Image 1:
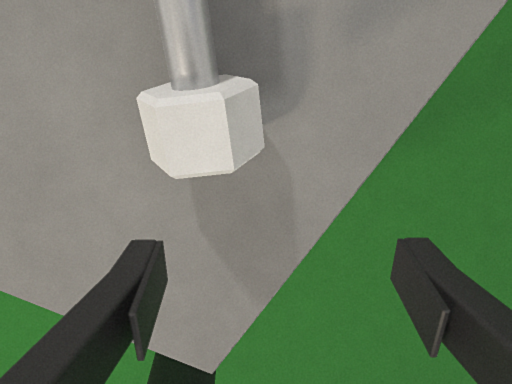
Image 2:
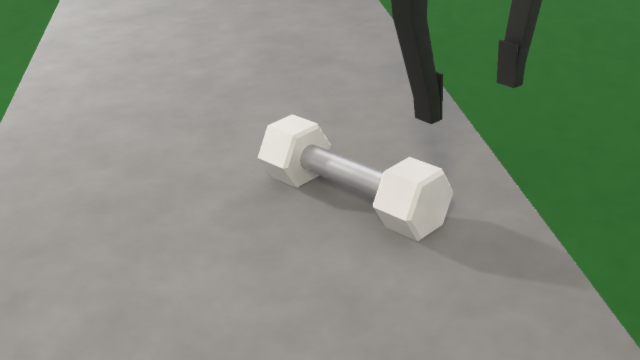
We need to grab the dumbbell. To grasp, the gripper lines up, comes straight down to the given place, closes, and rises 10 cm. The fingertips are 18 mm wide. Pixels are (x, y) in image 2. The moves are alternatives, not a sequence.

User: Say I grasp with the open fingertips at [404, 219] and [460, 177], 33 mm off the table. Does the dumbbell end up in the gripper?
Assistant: No

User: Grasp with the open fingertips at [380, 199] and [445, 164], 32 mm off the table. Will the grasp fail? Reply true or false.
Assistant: true
